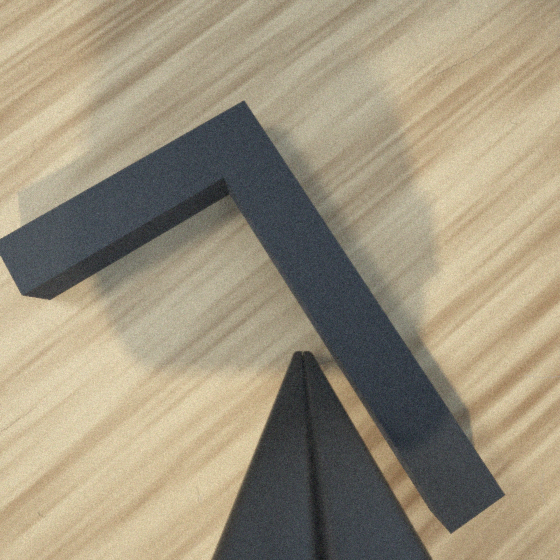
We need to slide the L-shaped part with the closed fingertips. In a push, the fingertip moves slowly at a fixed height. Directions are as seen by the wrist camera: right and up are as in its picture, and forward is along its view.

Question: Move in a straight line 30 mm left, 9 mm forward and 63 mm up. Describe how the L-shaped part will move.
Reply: It slides along with almost no turn.

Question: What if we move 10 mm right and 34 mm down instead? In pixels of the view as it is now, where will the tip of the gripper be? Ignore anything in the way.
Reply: (334, 459)
